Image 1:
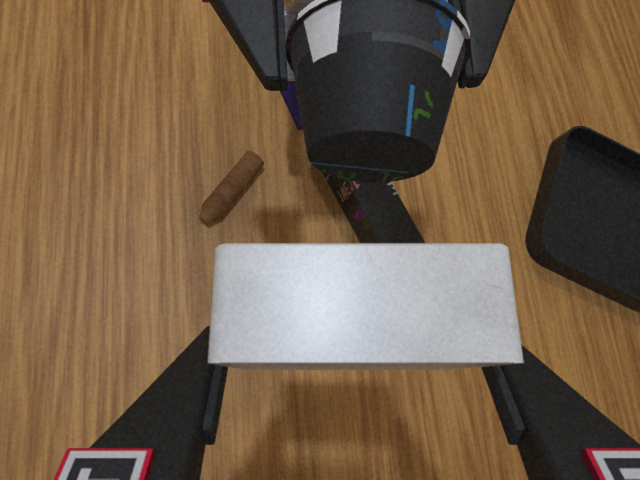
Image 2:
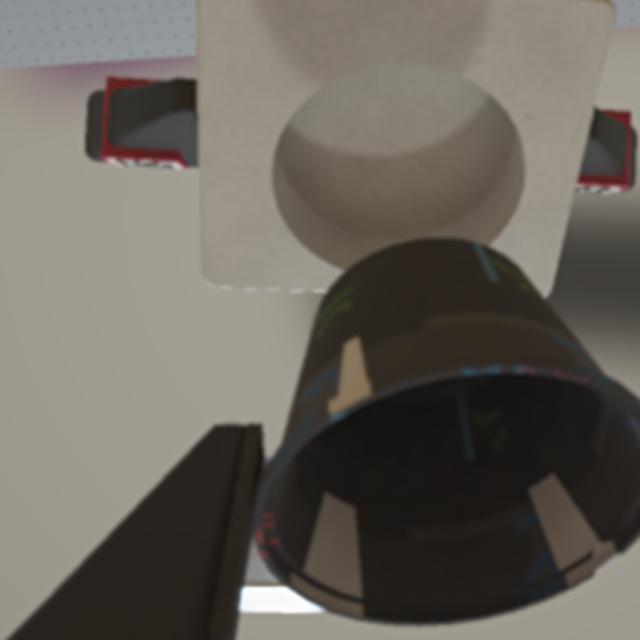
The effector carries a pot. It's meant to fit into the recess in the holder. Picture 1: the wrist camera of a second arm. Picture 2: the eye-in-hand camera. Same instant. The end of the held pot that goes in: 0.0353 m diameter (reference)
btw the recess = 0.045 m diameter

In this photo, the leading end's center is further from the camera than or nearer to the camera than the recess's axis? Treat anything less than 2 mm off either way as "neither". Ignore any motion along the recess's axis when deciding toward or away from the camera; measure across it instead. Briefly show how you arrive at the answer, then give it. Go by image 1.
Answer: Image 1: leading end at [370, 159], recess at [358, 269]
Image 2: leading end at [426, 325], recess at [399, 179]
Let g be the gap along the axis, d the offset away from image 1's camera, and s the offset to the right in image 1
s ≈ 4.4 mm
In image 1 it looks 30.6 mm out along the axis: 0.97 g - 0.22 d = 30.6
In image 2 it looks 23.0 mm out along the axis: 0.53 g - 0.81 d + 0.25 s = 23.0
Solving: g = 29.8 mm, d = -7.5 mm
=> nearer
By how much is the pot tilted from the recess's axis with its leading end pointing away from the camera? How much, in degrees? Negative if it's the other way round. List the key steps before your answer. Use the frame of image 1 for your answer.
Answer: Leading end at [370, 159]
30 mm back along its center line: [375, 65]
If it were straight, that would be at [366, 68]
The difference has a component of 2.8 px nearer to the camera
At about 2.12 px/mm, that's 2.8 / 2.12 = 1.3 mm
Its tail end leans asin(1.3 / 30) = 2° that way, so its leading end points further from the camera
=> +2
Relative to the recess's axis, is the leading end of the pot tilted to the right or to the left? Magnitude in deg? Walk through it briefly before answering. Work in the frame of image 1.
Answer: Leading end at [370, 159]
30 mm back along its center line: [375, 65]
If it were straight, that would be at [366, 68]
The difference has a component of 8.8 px to the right
At about 3.39 px/mm, that's 8.8 / 3.39 = 2.6 mm
Its tail end leans asin(2.6 / 30) = 5° that way, so its leading end points to the left
=> 5° left
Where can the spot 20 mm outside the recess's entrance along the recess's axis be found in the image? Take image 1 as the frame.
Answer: [356, 202]
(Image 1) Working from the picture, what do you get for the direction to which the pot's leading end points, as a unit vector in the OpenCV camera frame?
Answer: [-0.08, 0.96, -0.26]
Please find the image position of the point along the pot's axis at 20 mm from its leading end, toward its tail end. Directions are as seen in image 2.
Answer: [447, 424]
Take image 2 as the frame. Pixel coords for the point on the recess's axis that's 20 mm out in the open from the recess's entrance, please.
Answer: [406, 246]
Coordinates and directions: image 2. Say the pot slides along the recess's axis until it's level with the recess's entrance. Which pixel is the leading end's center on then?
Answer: [414, 218]
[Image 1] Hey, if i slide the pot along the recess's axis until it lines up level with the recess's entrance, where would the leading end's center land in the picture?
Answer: [374, 262]
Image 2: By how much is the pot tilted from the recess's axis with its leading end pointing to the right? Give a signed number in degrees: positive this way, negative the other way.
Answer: -4
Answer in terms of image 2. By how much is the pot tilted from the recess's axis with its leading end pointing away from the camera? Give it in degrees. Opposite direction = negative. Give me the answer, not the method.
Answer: -4
